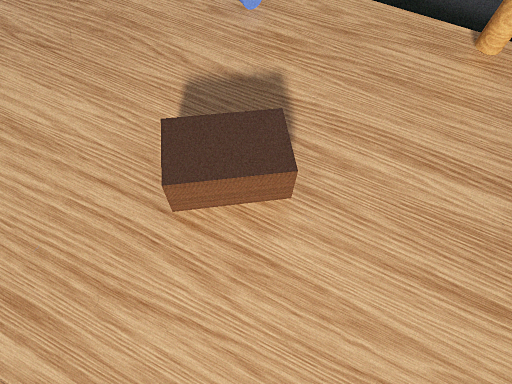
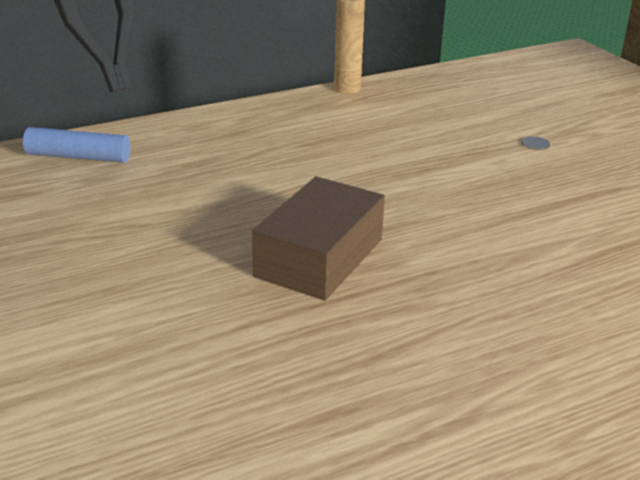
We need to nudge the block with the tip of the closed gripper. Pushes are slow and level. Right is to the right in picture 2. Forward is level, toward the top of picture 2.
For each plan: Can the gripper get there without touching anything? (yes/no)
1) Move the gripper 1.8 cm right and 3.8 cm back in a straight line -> yes
